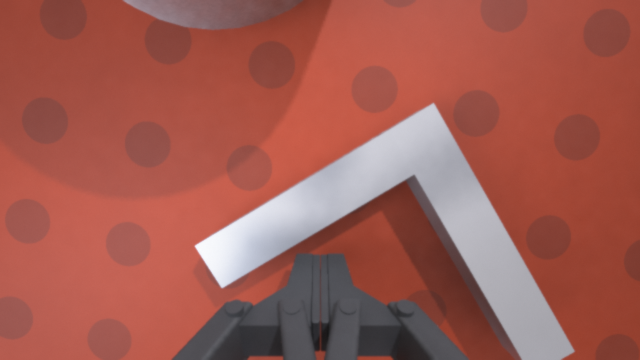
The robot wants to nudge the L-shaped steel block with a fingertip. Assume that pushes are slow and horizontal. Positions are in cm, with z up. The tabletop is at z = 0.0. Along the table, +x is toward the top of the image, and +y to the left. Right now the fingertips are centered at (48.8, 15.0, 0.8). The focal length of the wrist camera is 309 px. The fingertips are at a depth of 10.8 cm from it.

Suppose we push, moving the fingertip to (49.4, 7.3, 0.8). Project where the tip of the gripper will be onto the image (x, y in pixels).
(541, 251)

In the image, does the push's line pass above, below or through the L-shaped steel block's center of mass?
Below it

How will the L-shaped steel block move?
It slides, and turns counterclockwise by about 25° (seen from above).
